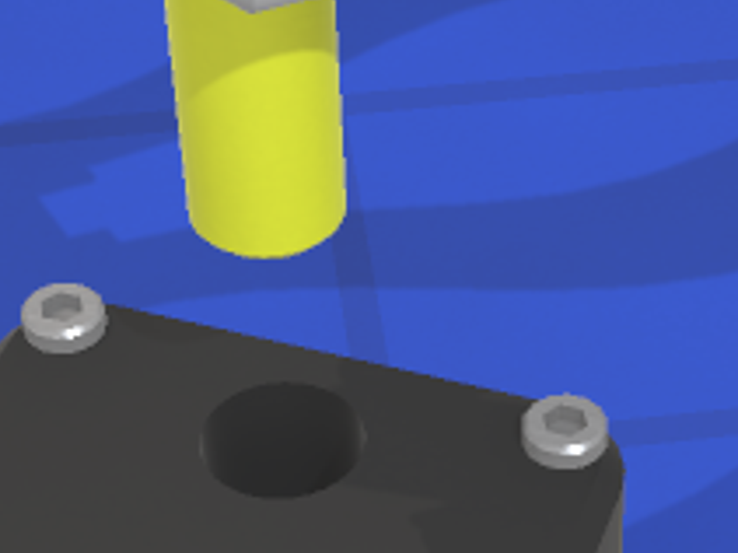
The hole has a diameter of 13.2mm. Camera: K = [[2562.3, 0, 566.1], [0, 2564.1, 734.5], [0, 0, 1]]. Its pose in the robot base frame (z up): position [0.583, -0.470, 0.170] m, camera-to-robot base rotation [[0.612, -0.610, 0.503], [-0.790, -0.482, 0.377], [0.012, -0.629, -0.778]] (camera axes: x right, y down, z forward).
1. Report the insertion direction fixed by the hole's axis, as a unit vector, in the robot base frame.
[0.00, 0.00, -1.00]
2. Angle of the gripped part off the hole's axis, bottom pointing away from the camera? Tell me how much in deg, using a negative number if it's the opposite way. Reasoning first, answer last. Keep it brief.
Bottom at [268, 223]
10 mm back along its center line: [259, 109]
If it were straight, that would be at [257, 112]
The difference has a component of 2.9 px away from the camera
At about 8.77 px/mm, that's 2.9 / 8.77 = 0.3 mm
Its top leans asin(0.3 / 10) = 2° that way, so its bottom points towards the camera
So: -2
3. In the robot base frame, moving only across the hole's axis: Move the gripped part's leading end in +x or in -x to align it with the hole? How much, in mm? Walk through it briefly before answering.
Move right ≈ -0.6 mm, along [0.72, -0.70, 0.00]
Move away from the camera ≈ -2.5 mm, along [0.70, 0.72, 0.00]
x: -0.6 × 0.72 + -2.5 × 0.7 = -2.2 mm
So: 2.2 mm -x
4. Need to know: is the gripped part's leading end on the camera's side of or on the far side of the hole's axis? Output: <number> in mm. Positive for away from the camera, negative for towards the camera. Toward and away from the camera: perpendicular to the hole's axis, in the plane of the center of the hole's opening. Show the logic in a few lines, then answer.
Bottom at [268, 223], hole at [282, 439]
Gap along the axis ≈ 19.8 mm
Pushed straight in, it lands at [287, 416]
Its miss has a component of 22.3 px away from the camera
Scale that way ≈ 8.78 px/mm
Offset = 22.3 / 8.78 = 2.5 mm
So: 2.5
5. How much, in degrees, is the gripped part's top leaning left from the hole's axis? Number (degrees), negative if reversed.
-1
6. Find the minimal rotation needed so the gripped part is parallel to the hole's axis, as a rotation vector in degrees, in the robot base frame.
[1, -2, 0]
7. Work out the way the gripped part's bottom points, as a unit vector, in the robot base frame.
[-0.03, -0.02, -1.00]
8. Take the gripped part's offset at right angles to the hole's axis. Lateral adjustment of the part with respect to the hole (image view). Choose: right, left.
Left
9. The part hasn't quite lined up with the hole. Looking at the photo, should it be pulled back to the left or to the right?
It should be pulled back to the left.
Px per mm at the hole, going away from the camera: 8.8
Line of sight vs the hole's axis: 46 deg
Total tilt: 2 deg
